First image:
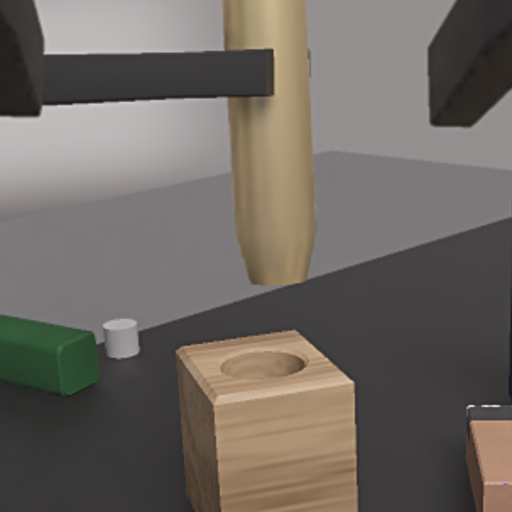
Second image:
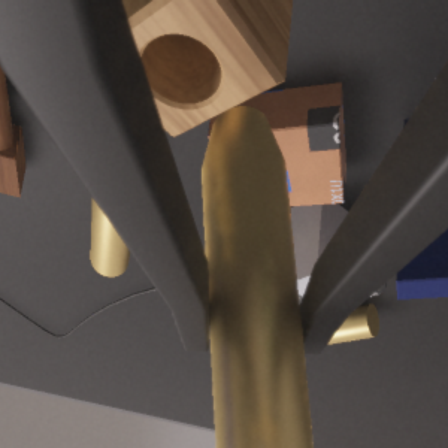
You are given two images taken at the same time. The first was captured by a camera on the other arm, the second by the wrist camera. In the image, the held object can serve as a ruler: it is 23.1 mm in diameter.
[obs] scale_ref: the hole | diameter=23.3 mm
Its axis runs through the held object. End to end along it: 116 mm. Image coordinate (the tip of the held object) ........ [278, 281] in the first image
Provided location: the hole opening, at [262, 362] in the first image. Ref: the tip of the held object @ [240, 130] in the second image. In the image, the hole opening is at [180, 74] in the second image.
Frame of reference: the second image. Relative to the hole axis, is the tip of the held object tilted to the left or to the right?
left

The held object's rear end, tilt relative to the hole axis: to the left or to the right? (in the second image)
right
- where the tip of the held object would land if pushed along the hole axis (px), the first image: [281, 339]
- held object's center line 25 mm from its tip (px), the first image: [273, 193]
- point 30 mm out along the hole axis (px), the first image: [256, 256]
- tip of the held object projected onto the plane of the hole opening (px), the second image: [246, 77]
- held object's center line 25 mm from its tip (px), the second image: [246, 207]

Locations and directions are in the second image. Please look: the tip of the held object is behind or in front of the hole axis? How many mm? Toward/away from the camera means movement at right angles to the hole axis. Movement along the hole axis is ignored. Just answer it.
in front, 3 mm

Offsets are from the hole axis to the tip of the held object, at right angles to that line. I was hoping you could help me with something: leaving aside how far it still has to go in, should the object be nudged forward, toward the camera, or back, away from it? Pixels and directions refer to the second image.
back
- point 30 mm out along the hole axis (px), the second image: [168, 166]

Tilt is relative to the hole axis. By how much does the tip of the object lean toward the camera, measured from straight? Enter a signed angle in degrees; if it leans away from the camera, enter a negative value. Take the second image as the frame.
-5°

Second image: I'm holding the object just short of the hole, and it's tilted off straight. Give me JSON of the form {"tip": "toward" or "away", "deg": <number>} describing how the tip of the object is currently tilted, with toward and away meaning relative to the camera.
{"tip": "away", "deg": 5}

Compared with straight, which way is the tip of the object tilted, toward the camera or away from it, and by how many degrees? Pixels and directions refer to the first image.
Toward the camera, 10°

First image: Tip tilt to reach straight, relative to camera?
10° away from the camera.
